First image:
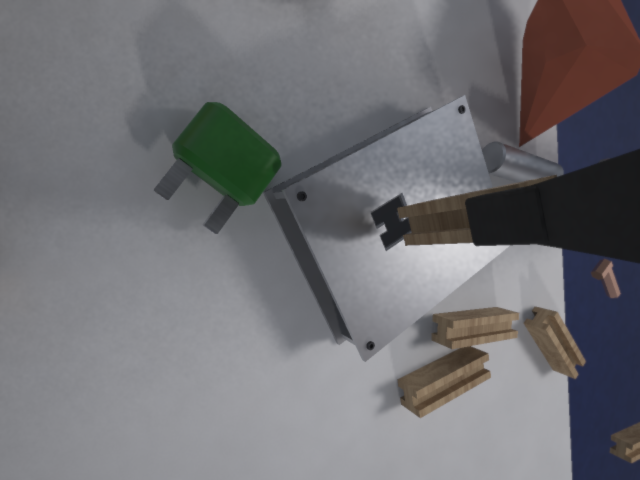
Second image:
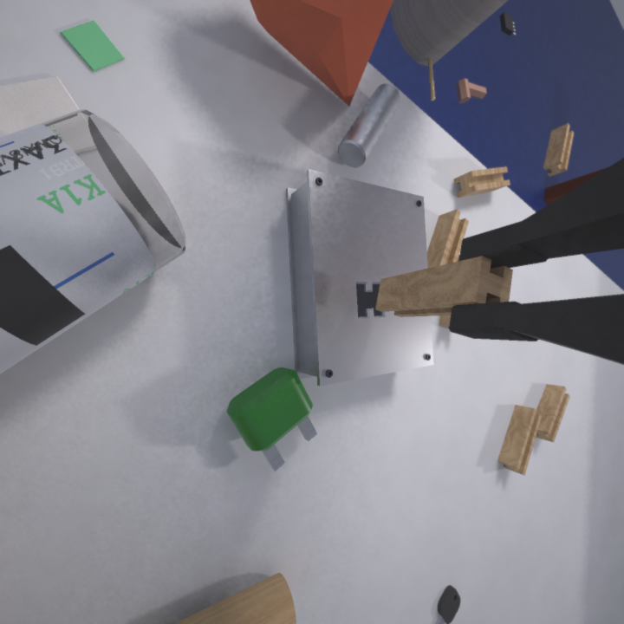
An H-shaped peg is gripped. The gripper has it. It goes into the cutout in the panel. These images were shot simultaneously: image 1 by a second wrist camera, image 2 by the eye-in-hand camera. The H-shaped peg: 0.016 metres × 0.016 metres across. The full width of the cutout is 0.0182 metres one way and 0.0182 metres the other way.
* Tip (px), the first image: [416, 222]
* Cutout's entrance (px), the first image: [394, 221]
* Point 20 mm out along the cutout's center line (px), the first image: [425, 223]
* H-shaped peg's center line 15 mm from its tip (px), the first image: [441, 219]
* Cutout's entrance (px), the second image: [370, 299]
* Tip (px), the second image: [390, 298]
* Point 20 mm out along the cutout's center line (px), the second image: [398, 296]
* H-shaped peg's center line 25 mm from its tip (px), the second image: [427, 293]
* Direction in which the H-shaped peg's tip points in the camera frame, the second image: [-0.40, 0.04, 0.92]
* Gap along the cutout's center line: 15.3 mm
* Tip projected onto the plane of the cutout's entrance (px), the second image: [370, 300]
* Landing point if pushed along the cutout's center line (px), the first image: [393, 221]
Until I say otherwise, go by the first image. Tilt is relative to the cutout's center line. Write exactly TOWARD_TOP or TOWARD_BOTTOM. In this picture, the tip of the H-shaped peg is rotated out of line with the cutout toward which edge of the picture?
TOWARD_BOTTOM
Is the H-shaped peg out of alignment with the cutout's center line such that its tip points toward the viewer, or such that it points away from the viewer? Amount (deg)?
3.7 deg away
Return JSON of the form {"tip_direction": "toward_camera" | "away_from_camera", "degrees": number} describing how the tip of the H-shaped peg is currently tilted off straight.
{"tip_direction": "away_from_camera", "degrees": 3.7}
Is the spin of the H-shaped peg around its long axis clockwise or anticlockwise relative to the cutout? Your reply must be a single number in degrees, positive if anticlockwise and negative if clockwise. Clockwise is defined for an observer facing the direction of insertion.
-16.1
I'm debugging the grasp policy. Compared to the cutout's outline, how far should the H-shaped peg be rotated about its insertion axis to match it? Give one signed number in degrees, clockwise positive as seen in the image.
-16.1°
